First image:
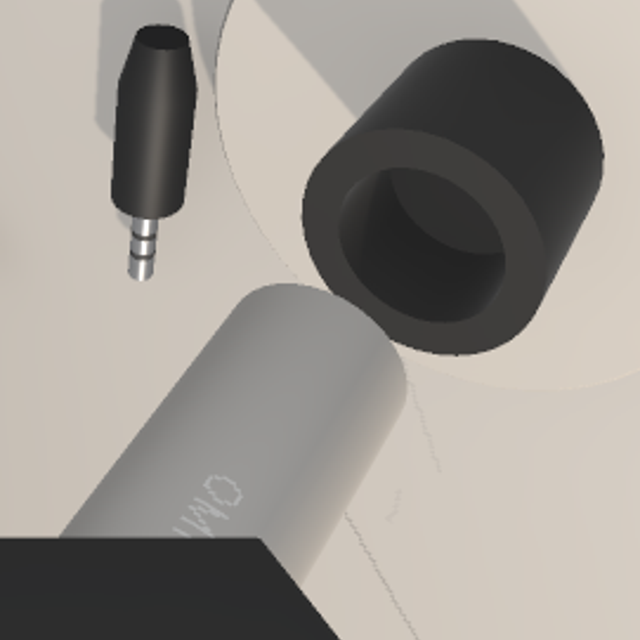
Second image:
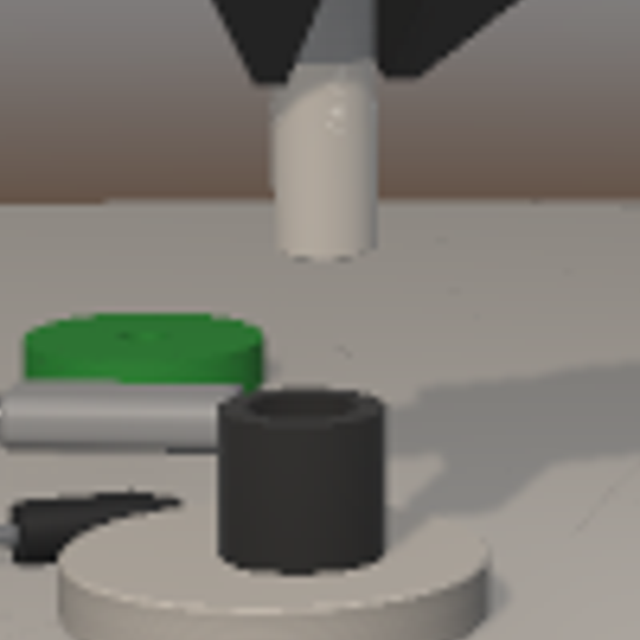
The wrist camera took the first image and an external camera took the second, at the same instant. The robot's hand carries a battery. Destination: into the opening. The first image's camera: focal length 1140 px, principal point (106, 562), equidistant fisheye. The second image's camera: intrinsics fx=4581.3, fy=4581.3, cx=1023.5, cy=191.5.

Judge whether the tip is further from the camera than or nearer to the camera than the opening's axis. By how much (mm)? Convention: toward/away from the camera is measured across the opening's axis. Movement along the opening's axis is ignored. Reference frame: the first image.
3.6 mm nearer

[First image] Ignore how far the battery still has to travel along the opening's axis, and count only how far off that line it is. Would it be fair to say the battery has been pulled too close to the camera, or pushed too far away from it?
pulled

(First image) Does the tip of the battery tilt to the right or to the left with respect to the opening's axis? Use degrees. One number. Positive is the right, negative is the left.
-2

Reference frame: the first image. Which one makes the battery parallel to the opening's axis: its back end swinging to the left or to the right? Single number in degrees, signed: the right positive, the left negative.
-2
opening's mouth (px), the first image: (420, 247)
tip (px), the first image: (317, 361)
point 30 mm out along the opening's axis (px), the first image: (264, 463)
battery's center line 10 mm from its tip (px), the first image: (257, 451)
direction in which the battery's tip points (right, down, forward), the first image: [0.51, -0.71, 0.48]
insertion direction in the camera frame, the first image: [0.54, -0.68, 0.49]
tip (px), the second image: (326, 248)
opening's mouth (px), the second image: (302, 406)
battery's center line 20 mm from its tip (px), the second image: (324, 108)
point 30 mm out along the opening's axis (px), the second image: (300, 196)
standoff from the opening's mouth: 22.3 mm
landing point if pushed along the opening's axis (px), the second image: (327, 403)
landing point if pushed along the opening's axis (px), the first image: (426, 213)

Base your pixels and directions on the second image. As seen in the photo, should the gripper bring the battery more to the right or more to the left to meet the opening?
It should bring it more to the left.

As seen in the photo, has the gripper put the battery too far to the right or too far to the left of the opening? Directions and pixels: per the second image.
It has put it too far to the right.
